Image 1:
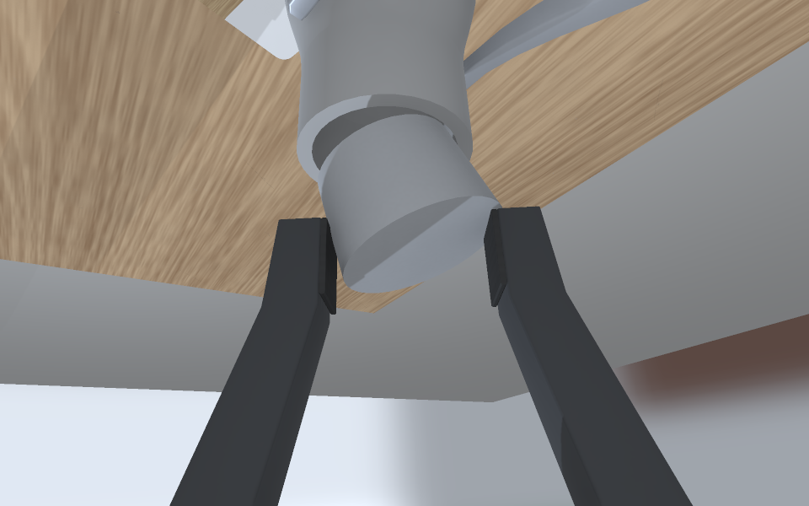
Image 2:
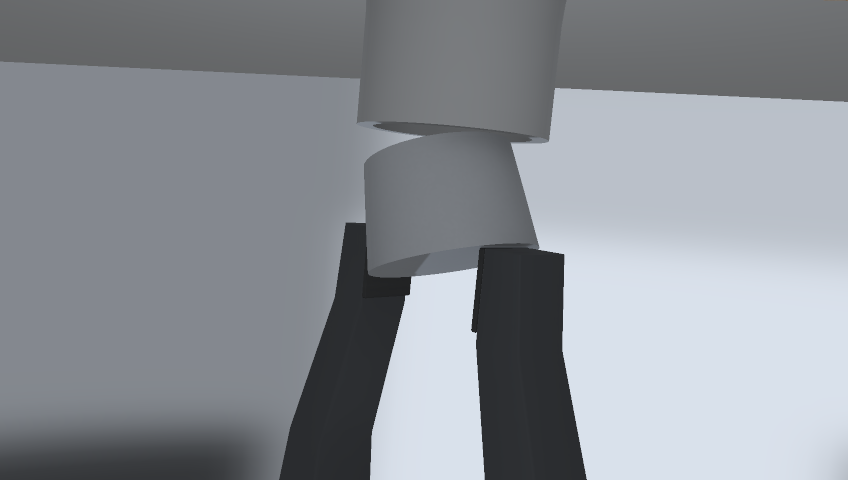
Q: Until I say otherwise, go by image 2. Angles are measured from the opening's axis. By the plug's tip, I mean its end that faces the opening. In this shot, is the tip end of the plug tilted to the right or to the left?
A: It's tilted to the left.
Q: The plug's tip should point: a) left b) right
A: b
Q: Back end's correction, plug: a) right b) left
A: b
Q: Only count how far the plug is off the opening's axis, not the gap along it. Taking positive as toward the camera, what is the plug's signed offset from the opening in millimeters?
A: +3 mm
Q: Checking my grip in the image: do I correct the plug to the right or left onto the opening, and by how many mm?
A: Right, 3 mm
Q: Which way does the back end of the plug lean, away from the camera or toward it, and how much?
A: Toward the camera, 15 degrees.
